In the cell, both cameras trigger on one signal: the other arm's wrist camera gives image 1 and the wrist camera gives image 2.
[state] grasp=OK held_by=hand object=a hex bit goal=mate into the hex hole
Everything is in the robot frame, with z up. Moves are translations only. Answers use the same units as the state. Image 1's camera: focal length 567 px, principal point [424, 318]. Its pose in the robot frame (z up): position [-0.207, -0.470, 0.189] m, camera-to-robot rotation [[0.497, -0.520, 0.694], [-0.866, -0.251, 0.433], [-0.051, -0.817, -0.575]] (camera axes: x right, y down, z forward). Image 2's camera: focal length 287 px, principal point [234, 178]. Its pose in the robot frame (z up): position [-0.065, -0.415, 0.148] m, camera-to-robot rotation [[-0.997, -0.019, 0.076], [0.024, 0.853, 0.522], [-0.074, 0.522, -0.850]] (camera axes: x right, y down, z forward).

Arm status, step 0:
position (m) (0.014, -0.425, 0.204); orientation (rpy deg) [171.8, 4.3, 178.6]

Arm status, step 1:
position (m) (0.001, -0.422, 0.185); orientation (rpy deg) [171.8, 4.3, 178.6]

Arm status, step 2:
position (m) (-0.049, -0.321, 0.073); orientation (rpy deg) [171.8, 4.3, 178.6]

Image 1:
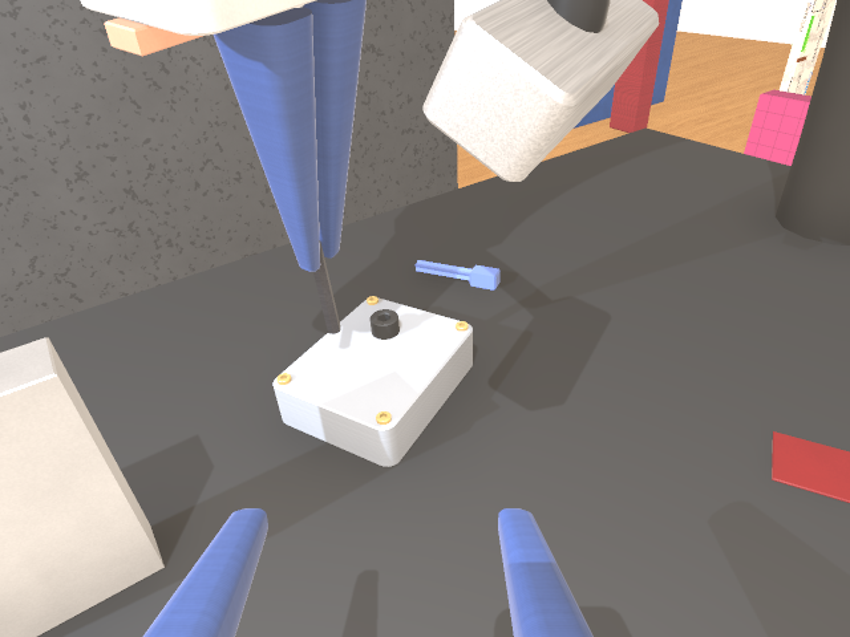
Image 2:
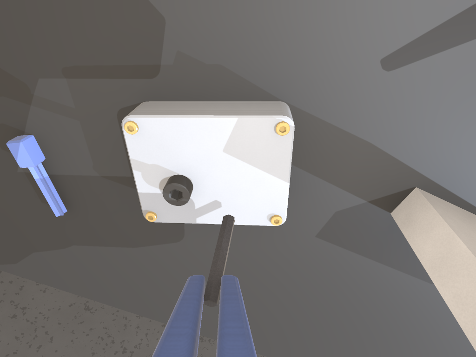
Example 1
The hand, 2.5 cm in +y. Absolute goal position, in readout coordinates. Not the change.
(-0.049, -0.296, 0.073)

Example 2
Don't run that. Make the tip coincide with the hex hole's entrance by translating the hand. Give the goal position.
(-0.022, -0.329, 0.066)

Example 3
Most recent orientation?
[171.8, 4.3, 178.6]
